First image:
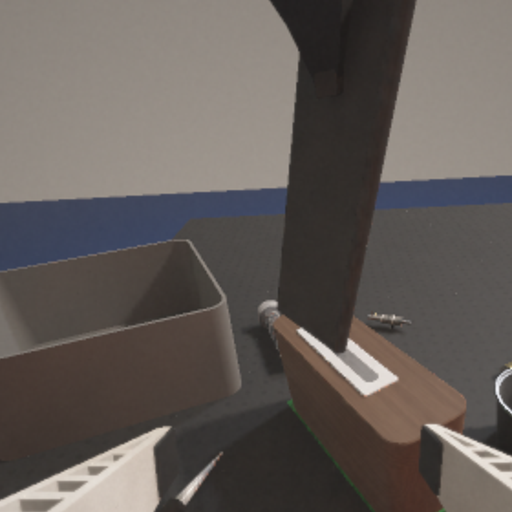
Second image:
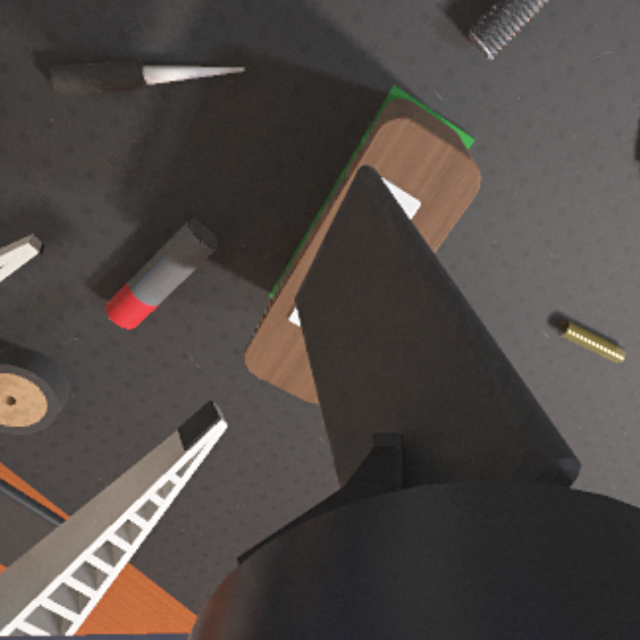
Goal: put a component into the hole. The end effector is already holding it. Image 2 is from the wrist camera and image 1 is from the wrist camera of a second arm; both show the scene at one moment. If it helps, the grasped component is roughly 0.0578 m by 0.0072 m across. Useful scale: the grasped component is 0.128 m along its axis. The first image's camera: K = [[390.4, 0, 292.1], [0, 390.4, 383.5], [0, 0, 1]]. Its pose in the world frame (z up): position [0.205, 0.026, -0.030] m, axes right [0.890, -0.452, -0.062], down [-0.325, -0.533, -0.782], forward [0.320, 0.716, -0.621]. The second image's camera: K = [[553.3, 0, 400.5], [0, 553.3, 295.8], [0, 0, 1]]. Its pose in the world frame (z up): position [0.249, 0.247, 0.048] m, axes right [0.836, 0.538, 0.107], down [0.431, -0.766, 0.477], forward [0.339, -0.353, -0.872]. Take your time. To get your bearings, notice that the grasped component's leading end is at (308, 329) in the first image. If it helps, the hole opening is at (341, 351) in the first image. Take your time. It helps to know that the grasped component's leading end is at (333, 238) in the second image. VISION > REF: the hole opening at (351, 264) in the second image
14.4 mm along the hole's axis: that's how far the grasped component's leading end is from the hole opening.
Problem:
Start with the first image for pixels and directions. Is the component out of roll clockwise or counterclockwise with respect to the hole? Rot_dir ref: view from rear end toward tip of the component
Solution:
Counterclockwise
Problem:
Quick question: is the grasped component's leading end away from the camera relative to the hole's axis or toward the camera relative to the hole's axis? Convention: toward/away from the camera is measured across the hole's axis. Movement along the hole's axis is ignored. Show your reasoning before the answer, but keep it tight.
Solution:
The first image: tip at (308, 329), hole at (341, 351)
The second image: tip at (333, 238), hole at (351, 264)
Let g be the gap along the axis, d the offset away from the first image's camera, and s the offset to the right in the first image
s ≈ -15.3 mm
In the first image it looks 13.6 mm out along the axis: 0.79 g + 0.61 d + 0.03 s = 13.6
In the second image it looks -7.3 mm out along the axis: 0.37 g - 0.68 d + 0.63 s = -7.3
Solving: g = 14.4 mm, d = 4.4 mm
So: Away
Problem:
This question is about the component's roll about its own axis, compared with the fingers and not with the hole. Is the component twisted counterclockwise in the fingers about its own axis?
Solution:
No
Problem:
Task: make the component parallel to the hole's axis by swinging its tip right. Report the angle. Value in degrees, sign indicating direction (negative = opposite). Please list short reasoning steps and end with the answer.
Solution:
Tip at (308, 329)
50 mm back along its center line: (322, 227)
If it were straight, that would be at (289, 234)
The difference has a component of 33.1 px right
At about 2.29 px/mm, that's 33.1 / 2.29 = 14.5 mm
Its rear end leans asin(14.5 / 50) = 17° that way, so its tip points left
So: 17
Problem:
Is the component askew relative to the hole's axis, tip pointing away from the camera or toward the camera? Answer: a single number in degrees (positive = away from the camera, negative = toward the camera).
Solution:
-10
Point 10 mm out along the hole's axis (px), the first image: (339, 336)
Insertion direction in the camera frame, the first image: [0.18, 0.73, 0.66]
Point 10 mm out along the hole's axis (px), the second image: (348, 274)
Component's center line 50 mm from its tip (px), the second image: (366, 319)
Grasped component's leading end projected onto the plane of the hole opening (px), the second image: (337, 226)
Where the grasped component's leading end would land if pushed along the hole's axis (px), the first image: (312, 351)
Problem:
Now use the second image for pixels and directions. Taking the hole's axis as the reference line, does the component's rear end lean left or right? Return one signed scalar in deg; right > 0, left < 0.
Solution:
19
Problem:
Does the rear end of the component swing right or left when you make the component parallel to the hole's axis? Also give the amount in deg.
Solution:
Left, 19°
